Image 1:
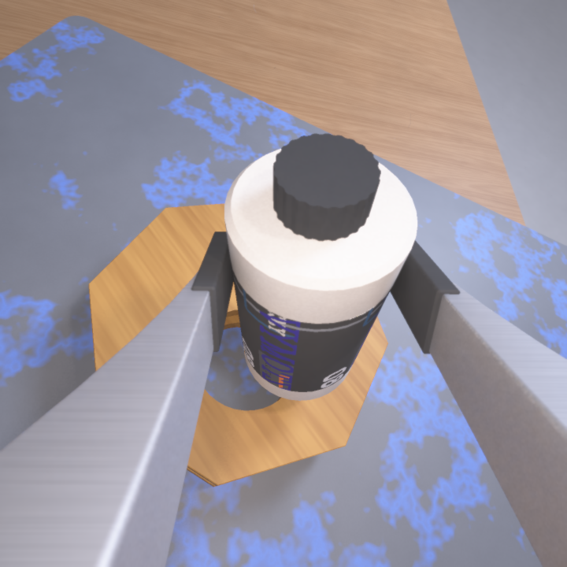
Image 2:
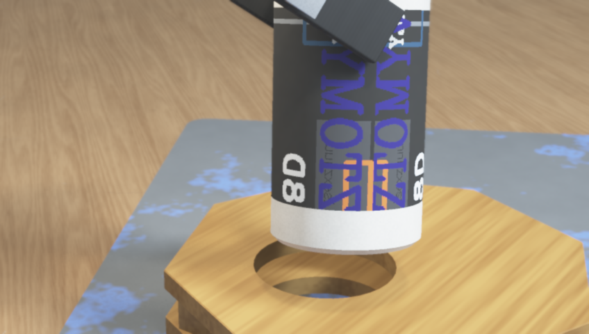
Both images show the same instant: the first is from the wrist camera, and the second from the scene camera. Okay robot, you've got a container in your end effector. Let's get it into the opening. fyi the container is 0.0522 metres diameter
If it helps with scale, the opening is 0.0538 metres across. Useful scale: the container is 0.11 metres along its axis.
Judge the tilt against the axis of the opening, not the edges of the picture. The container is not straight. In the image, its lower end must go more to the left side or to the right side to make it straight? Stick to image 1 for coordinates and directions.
left

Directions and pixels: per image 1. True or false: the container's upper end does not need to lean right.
false

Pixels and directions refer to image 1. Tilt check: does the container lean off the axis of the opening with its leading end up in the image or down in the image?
down

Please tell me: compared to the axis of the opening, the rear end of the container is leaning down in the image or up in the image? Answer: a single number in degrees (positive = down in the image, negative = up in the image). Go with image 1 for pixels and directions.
-4

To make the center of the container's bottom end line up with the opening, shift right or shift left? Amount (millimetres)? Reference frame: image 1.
left, 21.6 mm
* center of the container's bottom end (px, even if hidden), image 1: (298, 347)
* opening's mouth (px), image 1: (247, 356)
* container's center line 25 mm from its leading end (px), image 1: (302, 324)
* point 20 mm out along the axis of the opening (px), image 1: (254, 343)
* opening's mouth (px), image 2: (324, 263)
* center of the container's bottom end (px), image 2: (345, 237)
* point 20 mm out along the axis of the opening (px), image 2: (326, 215)
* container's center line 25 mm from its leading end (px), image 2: (347, 166)
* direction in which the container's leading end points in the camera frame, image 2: [-0.02, 0.99, 0.15]
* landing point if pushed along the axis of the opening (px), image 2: (343, 290)
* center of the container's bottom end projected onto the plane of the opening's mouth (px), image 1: (288, 359)

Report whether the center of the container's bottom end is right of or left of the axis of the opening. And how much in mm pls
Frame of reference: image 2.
right, 7.1 mm
